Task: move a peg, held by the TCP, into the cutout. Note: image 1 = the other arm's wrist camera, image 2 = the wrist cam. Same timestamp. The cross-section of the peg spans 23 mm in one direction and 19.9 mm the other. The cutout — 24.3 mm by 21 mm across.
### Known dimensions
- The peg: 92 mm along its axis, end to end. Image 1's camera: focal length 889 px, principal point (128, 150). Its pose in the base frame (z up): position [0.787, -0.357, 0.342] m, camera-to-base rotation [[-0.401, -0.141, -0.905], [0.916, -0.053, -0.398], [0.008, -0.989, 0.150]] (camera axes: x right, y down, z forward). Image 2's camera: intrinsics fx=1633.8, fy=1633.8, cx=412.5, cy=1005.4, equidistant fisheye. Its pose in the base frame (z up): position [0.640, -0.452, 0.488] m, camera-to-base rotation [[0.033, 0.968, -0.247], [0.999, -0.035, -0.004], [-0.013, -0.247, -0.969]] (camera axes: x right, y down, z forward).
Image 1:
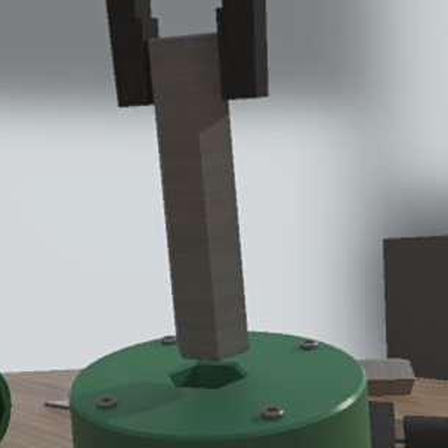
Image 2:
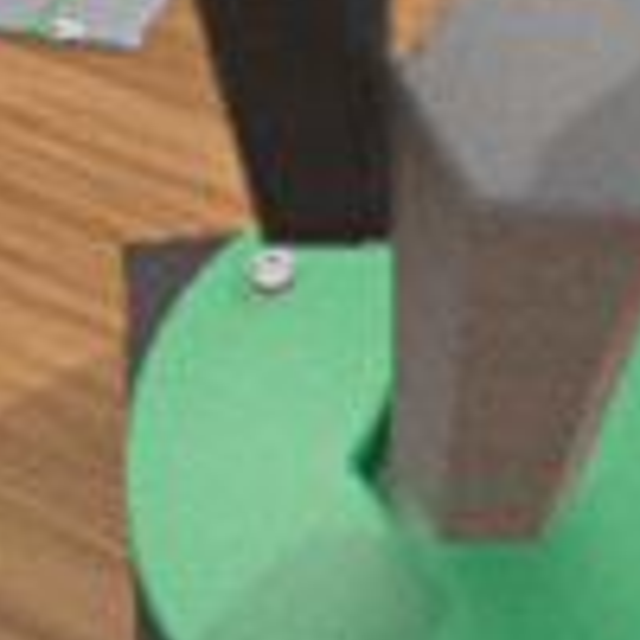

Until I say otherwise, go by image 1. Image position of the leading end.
(212, 348)

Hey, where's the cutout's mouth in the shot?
(205, 374)

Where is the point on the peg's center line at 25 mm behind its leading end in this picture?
(205, 266)

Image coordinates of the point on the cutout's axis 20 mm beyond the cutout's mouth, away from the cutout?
(200, 309)

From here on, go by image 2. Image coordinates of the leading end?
(489, 465)

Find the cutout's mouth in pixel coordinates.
(450, 457)

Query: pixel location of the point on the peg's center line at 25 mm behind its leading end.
(502, 398)

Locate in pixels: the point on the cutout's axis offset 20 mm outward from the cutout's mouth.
(454, 402)

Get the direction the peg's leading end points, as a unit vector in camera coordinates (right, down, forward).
[-0.01, -0.04, 1.00]

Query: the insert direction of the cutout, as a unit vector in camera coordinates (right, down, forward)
[-0.01, -0.01, 1.00]

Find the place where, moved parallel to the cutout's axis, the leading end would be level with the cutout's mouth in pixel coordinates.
(485, 488)

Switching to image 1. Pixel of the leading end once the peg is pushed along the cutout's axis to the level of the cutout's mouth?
(215, 379)

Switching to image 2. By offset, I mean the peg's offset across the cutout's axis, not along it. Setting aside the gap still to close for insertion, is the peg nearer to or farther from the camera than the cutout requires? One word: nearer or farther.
nearer

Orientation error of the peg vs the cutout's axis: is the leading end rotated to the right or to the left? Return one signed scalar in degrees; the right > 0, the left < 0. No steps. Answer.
0

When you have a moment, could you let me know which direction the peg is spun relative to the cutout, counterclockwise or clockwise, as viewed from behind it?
Clockwise

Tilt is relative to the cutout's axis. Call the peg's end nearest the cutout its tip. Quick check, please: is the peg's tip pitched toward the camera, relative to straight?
No

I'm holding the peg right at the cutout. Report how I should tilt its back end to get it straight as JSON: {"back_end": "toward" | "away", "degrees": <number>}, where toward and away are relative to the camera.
{"back_end": "away", "degrees": 2}

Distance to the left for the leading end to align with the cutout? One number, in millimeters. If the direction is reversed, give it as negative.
+4.8

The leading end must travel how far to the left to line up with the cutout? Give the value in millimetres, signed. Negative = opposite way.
+4.8
